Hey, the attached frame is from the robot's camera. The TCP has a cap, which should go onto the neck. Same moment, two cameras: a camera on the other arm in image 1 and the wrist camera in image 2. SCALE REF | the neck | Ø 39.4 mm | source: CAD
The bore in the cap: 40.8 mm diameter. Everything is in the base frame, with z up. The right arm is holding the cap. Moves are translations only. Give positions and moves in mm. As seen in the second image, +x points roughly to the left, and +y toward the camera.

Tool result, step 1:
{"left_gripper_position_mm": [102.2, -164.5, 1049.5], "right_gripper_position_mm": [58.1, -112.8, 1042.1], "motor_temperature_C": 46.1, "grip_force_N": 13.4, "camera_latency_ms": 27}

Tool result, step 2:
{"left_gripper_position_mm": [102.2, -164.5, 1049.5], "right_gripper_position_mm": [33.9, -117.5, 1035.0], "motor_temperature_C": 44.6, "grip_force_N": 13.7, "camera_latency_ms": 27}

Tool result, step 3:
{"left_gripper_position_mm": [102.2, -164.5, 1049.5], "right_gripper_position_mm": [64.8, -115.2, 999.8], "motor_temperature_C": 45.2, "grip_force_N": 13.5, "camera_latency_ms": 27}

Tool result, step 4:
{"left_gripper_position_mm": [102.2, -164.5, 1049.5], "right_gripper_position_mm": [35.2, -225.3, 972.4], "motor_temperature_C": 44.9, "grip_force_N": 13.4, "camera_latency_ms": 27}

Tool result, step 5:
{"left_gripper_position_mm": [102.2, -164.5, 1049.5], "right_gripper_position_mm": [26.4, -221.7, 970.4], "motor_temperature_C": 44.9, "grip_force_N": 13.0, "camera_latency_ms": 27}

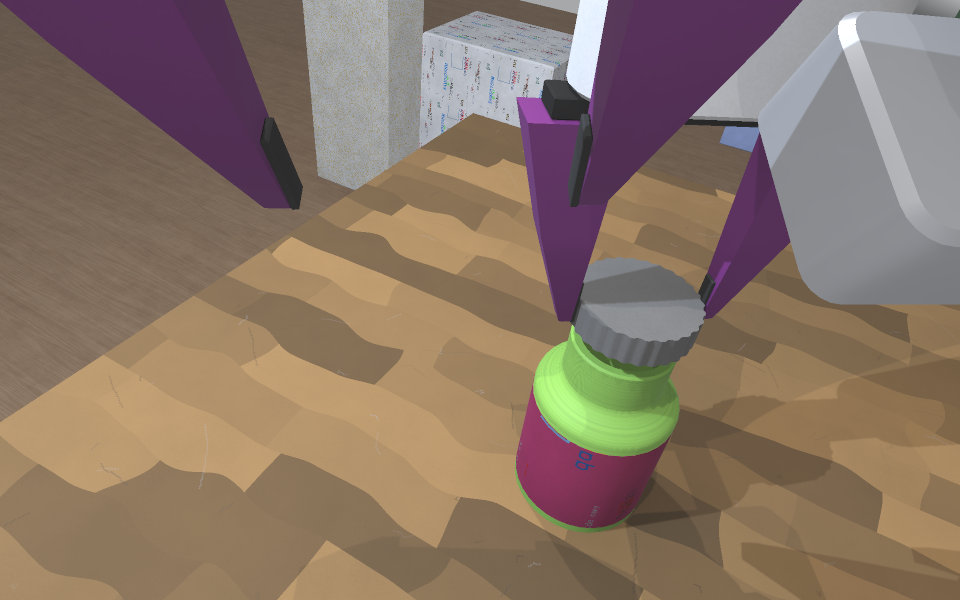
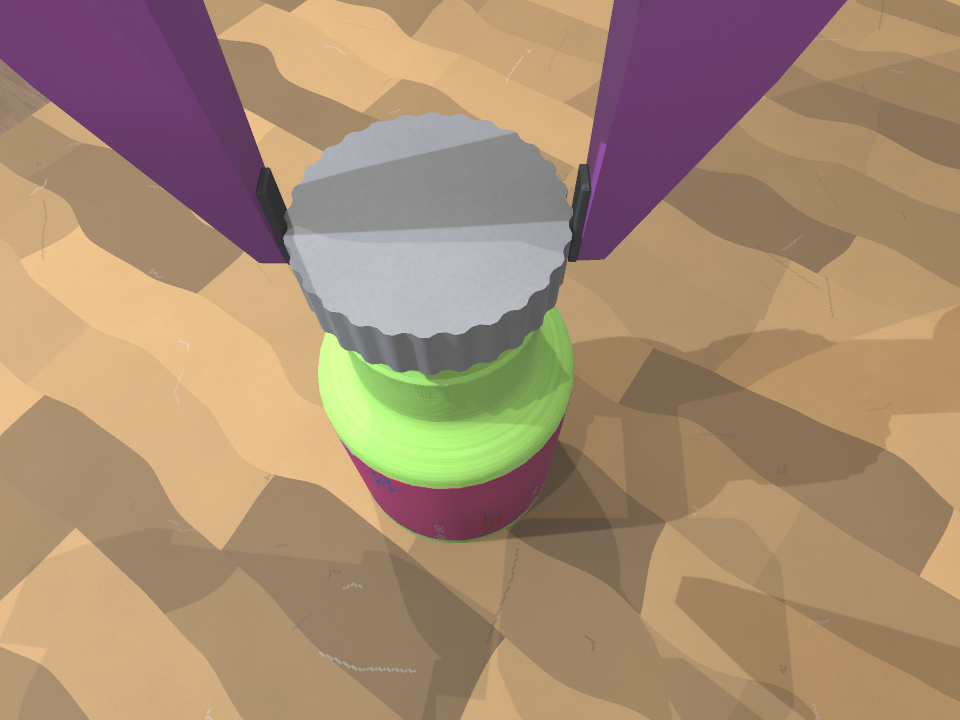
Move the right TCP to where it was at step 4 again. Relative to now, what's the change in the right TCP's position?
[8.8, -3.6, 2.0]

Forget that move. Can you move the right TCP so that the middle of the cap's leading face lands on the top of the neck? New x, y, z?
[26.3, -221.8, 961.2]

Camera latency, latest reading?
27 ms
